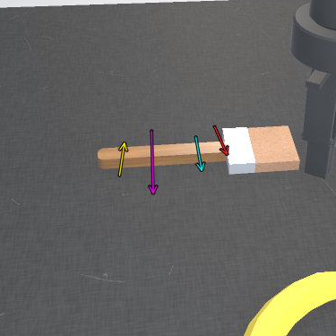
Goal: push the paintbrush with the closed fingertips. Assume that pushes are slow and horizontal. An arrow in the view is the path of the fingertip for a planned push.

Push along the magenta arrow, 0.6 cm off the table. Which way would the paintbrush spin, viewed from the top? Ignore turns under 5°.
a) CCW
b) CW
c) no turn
a
